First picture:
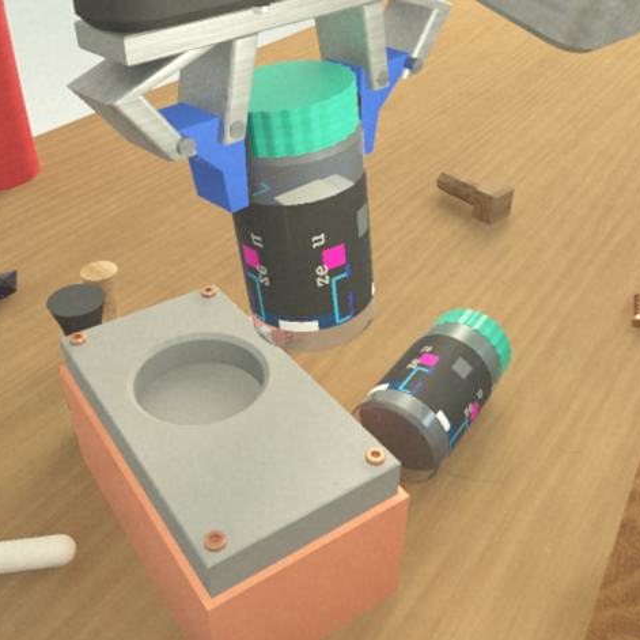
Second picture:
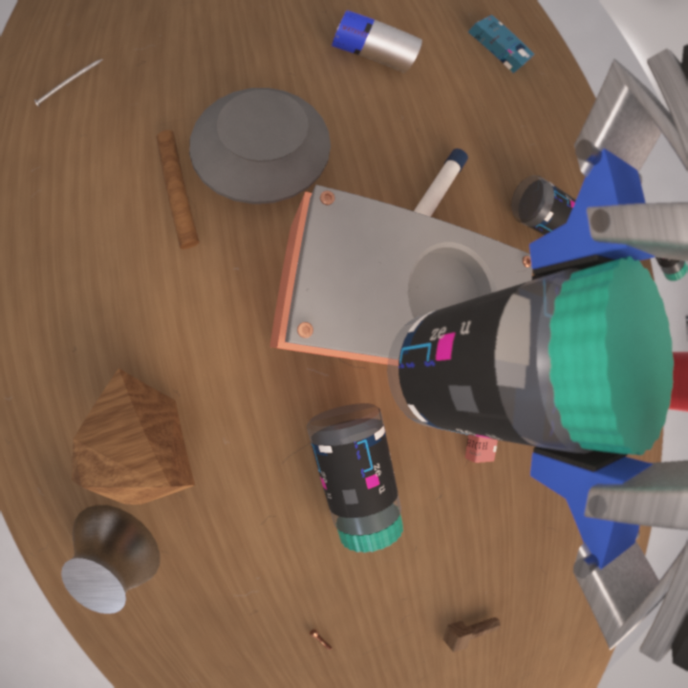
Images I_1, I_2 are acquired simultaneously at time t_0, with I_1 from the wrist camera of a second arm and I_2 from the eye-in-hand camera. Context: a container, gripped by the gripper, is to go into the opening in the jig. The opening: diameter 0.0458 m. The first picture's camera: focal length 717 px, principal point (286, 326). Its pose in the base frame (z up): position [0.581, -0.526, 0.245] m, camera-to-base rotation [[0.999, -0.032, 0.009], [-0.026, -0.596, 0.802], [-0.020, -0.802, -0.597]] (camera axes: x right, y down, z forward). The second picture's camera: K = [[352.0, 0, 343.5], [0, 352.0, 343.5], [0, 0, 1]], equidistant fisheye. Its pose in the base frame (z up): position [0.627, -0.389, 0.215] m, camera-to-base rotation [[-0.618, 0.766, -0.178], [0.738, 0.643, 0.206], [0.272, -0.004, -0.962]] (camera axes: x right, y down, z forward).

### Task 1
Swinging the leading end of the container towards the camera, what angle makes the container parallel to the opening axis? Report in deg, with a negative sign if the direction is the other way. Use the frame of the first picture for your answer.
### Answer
0
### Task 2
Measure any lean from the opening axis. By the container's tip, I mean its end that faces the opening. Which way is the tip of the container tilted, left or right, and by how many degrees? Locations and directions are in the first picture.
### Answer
Right, 6 degrees
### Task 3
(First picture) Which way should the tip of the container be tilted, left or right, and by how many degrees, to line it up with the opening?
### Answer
Left, 6 degrees
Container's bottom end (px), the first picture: (314, 316)
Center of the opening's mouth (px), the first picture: (198, 375)
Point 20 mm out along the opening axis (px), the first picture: (192, 329)
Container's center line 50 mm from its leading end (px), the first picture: (296, 179)
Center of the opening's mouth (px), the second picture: (456, 295)
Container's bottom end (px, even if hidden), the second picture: (434, 369)
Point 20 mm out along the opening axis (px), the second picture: (483, 289)
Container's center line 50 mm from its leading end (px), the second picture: (545, 363)
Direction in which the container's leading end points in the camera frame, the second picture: [-0.33, 0.09, 0.94]
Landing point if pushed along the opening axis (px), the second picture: (406, 366)
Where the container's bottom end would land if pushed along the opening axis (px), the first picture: (314, 370)
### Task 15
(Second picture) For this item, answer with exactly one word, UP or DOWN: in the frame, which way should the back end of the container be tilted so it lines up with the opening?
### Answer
DOWN
